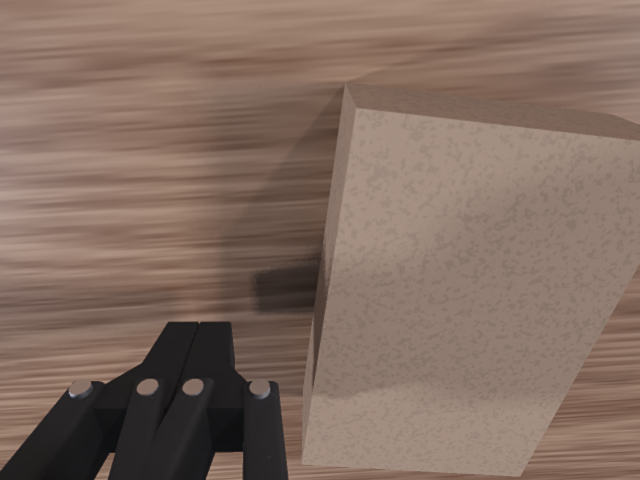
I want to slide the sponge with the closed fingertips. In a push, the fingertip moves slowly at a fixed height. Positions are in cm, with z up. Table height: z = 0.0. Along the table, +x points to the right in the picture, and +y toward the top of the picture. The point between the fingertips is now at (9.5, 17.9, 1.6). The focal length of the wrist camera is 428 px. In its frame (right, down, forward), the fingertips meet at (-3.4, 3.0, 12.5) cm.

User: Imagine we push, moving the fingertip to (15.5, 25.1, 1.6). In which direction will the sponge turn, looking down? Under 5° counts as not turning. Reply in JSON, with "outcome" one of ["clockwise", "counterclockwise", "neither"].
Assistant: {"outcome": "clockwise"}
